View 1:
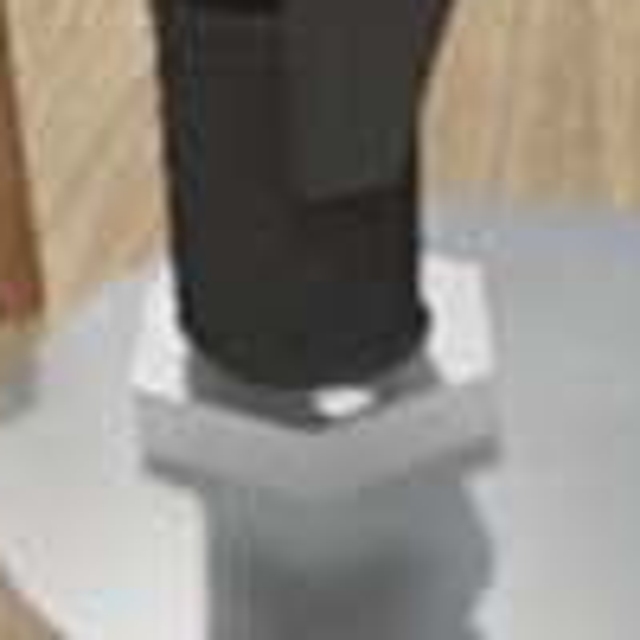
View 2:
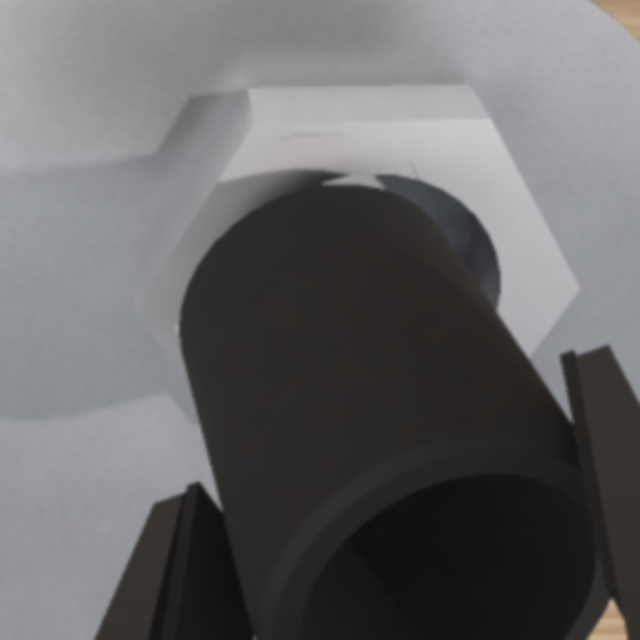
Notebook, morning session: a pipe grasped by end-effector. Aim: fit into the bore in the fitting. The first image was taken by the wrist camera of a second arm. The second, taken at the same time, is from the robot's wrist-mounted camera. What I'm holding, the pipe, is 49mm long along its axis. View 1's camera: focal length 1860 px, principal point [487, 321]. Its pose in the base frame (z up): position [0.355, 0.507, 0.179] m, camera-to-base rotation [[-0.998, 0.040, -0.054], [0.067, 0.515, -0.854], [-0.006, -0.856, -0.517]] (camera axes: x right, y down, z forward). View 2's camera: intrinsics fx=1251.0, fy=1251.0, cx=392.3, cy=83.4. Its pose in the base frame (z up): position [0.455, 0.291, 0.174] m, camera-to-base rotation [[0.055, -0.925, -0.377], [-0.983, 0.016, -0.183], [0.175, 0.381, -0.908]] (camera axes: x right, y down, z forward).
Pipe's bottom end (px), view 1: [299, 315]
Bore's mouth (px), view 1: [313, 323]
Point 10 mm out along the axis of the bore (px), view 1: [310, 266]
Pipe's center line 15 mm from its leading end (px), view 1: [295, 220]
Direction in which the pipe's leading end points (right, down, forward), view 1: [0.00, 0.91, 0.40]
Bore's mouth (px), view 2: [364, 299]
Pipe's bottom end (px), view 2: [323, 312]
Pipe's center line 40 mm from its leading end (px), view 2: [422, 532]
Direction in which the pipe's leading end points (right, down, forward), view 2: [-0.30, -0.39, 0.87]
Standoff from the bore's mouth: 5 mm
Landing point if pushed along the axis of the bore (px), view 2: [318, 290]
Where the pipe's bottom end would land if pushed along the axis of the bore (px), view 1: [301, 345]
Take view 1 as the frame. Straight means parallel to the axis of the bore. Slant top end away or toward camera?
toward
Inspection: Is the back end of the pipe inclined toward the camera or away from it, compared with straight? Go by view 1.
The back end is inclined 7.1° away from the camera.
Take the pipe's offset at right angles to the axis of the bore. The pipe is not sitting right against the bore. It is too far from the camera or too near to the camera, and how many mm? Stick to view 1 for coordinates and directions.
Too near to the camera, by 6 mm.
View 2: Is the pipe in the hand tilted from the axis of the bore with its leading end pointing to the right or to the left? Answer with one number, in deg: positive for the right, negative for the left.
-6.7
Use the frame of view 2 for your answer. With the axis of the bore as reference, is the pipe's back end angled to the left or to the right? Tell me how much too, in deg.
Right, 6.7°
